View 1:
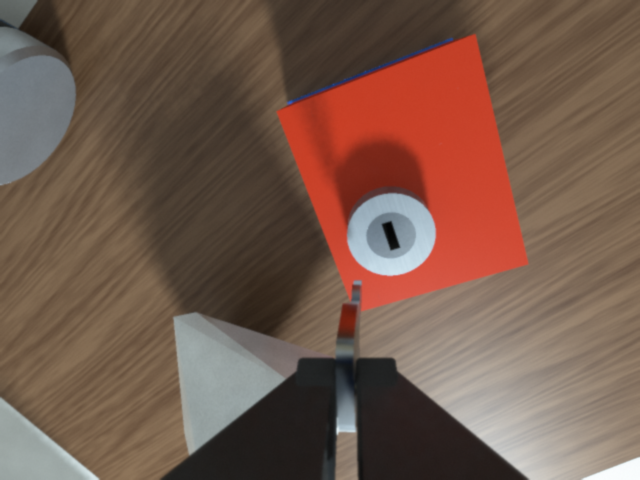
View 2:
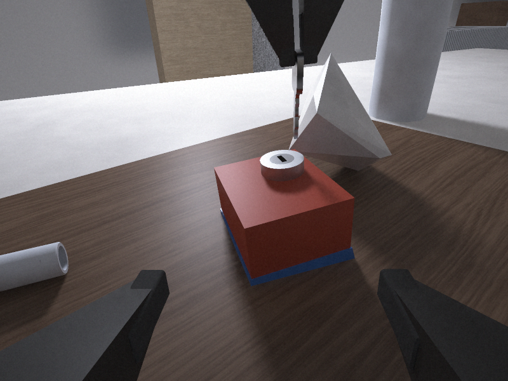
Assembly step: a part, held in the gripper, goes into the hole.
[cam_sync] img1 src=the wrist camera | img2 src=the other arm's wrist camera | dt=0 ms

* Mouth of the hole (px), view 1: [390, 235]
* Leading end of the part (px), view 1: [358, 283]
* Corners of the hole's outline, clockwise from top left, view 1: [381, 223], [391, 220], [400, 247], [390, 250]
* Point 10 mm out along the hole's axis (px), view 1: [393, 249]
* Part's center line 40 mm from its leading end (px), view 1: [347, 376]
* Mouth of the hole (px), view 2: [281, 158]
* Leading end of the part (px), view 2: [295, 138]
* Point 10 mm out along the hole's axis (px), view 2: [280, 141]
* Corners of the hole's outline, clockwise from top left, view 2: [276, 156], [281, 155], [287, 161], [282, 162]
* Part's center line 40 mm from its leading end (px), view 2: [297, 63]
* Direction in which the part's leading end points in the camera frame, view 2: [0.05, 0.85, 0.52]
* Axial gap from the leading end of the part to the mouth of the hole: 6.9 mm
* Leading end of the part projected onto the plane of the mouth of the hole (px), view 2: [295, 149]
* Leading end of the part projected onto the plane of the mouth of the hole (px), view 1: [358, 273]

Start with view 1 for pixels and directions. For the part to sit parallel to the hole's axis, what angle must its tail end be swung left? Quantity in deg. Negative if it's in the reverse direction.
-2.8

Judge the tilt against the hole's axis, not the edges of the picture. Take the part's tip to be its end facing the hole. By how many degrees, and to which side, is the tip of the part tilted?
2.8° to the right

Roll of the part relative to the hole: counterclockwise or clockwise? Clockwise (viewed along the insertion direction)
Clockwise

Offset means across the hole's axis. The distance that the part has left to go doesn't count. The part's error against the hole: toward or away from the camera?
Away

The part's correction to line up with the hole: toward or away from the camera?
Toward

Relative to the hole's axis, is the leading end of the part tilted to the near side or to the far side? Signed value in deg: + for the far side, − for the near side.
1.5

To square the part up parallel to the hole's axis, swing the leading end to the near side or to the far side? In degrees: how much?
Near side, 1.5°

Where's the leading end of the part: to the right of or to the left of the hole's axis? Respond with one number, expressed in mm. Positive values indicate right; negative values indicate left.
-10.1

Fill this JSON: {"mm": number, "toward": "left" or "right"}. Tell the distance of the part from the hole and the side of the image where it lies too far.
{"mm": 10.1, "toward": "left"}

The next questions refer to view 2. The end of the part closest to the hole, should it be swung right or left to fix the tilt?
It should be swung right.

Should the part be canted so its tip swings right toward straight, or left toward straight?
Right
